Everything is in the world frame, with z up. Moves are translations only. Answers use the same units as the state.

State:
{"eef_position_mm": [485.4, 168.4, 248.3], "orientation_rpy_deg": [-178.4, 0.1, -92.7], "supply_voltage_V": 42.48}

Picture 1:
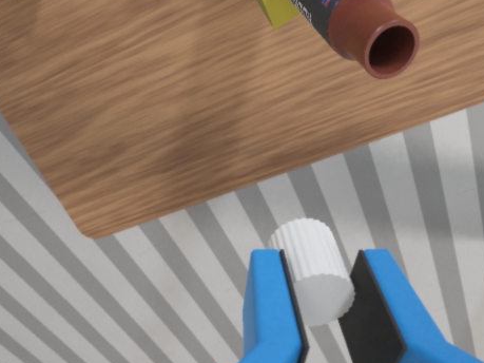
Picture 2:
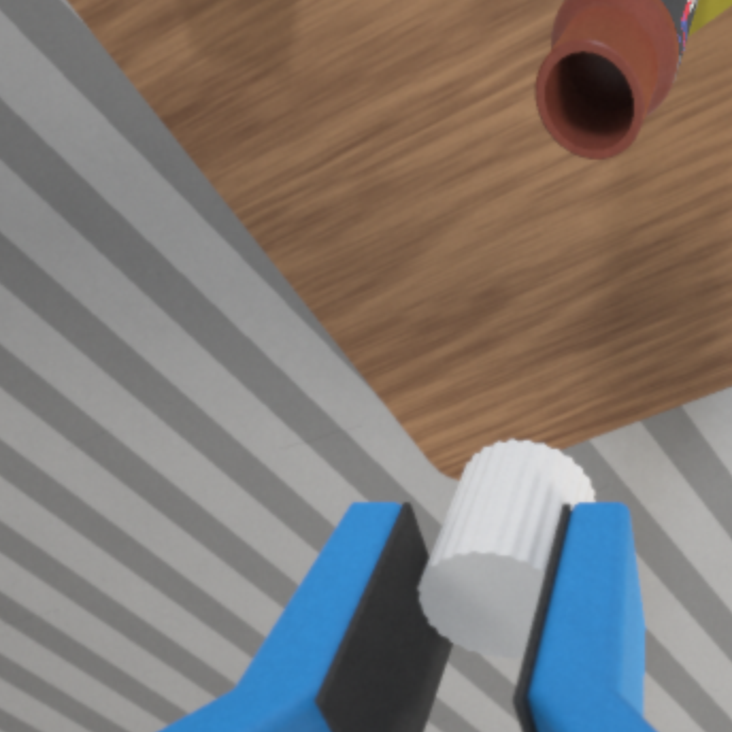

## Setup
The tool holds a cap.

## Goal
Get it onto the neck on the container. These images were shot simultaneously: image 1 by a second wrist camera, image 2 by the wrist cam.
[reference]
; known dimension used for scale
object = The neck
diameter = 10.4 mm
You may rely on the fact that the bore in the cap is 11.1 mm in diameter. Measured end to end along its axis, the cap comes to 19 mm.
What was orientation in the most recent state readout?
[-178.4, 0.1, -92.7]
